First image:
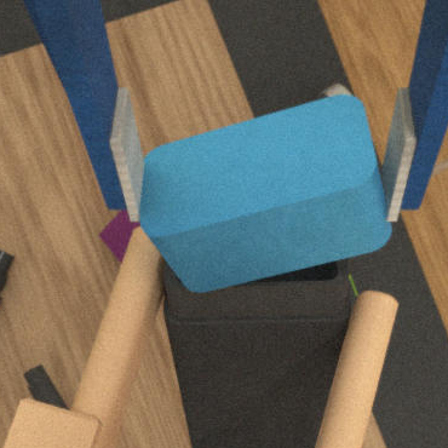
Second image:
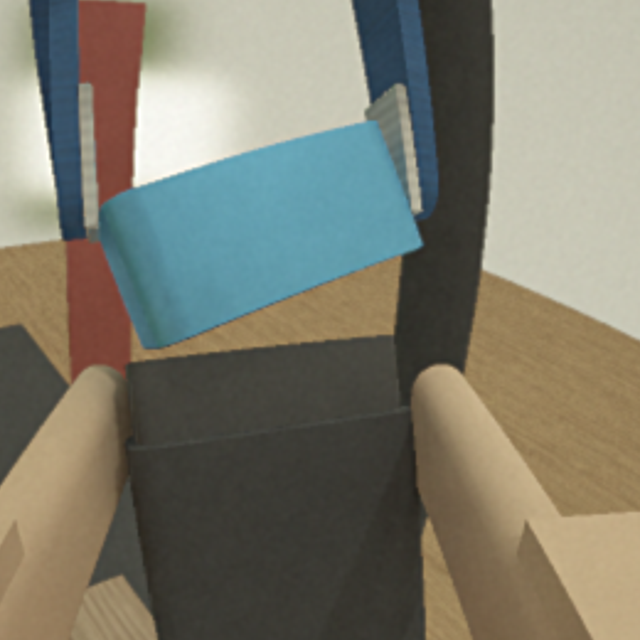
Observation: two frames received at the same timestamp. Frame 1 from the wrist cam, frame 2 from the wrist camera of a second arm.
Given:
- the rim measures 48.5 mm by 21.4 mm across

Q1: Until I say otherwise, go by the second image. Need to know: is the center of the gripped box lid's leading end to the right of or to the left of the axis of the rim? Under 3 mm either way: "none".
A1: right

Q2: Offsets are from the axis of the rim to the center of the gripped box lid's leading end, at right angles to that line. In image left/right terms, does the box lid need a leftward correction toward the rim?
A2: Yes

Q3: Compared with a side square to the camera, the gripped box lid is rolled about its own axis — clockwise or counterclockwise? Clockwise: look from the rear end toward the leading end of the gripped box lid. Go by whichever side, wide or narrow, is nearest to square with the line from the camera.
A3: counterclockwise

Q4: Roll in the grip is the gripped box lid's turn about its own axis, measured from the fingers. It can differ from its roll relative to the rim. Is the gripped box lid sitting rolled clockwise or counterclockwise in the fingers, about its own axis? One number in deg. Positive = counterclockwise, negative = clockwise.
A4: 6

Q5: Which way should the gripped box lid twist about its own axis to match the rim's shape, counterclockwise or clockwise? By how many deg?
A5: 3° clockwise

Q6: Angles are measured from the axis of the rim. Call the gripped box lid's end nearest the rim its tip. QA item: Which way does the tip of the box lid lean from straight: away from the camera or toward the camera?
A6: The tip leans 10° away from the camera.

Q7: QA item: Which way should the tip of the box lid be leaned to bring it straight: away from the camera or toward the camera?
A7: The tip should be leaned 10° toward the camera.

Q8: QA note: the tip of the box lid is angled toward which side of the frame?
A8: Right

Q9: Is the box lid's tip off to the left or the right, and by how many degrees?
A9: The right, 14°
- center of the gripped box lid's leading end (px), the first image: [280, 228]
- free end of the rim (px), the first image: [256, 254]
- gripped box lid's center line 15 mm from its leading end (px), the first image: [264, 193]
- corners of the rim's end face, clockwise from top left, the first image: [167, 226], [343, 222], [350, 283], [163, 287]
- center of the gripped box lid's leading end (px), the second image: [282, 294]
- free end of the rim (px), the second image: [256, 349]
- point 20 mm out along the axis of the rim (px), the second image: [244, 244]
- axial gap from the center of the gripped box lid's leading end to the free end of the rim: 9.8 mm
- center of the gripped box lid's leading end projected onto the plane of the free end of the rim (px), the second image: [288, 346]
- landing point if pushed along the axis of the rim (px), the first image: [280, 253]
